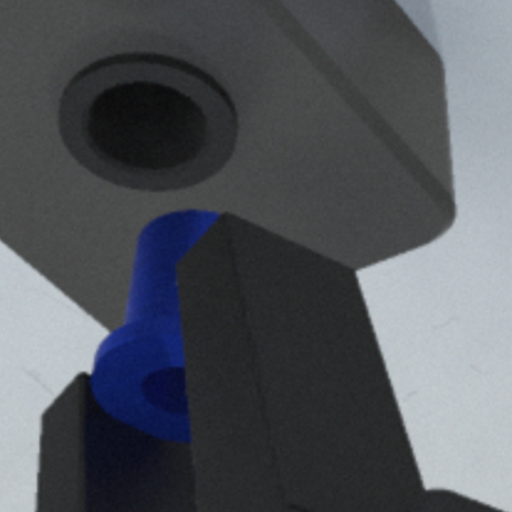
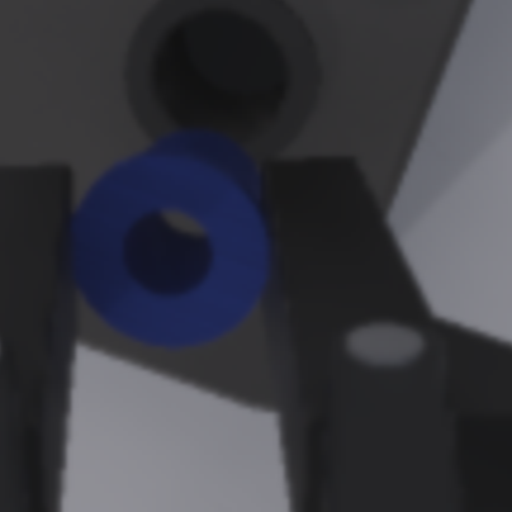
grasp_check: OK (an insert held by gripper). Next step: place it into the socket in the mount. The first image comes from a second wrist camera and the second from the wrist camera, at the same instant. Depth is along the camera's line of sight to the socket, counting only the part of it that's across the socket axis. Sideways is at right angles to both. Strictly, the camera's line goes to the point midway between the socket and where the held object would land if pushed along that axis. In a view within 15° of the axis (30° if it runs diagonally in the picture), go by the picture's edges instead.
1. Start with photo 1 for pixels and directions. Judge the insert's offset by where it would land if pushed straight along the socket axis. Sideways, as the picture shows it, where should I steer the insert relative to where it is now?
Further left

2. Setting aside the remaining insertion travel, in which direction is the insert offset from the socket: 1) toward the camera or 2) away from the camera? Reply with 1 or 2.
2

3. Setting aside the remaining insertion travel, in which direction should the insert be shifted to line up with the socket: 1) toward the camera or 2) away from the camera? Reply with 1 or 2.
1
